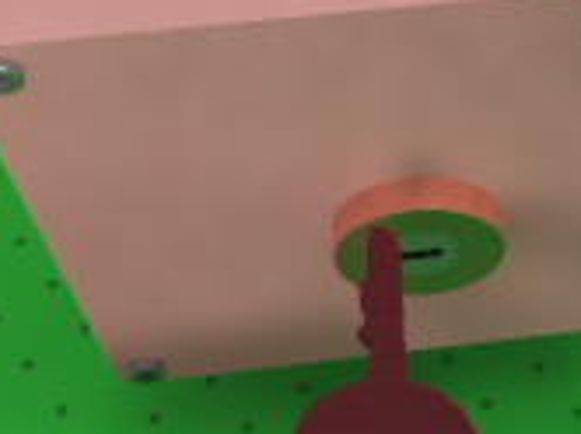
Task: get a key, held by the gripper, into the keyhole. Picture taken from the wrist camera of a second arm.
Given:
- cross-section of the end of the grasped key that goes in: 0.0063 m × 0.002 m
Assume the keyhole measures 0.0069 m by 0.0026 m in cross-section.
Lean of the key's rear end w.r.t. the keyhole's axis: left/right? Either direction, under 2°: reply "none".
none

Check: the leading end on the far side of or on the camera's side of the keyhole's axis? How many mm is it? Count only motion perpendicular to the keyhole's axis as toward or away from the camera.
27 mm to the camera's side

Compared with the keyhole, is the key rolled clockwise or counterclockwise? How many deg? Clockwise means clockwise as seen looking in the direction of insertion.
Hard to tell from this view: probably between 17.0° clockwise and 19.0° counterclockwise. A closer look or another angle would help.

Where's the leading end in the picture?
(376, 229)

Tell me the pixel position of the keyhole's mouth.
(420, 254)

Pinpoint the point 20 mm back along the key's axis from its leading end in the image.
(381, 352)

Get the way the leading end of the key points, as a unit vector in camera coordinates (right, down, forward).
[-0.15, -0.82, 0.56]

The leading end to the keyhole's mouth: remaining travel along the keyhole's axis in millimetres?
11 mm

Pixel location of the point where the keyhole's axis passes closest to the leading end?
(425, 317)
